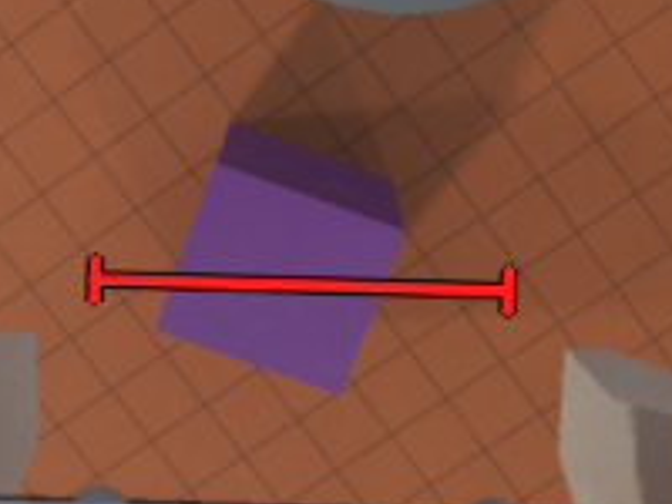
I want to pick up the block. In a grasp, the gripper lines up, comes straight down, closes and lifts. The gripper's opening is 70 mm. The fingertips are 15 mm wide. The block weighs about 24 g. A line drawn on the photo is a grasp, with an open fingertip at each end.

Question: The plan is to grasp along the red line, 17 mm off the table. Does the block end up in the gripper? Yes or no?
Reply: Yes
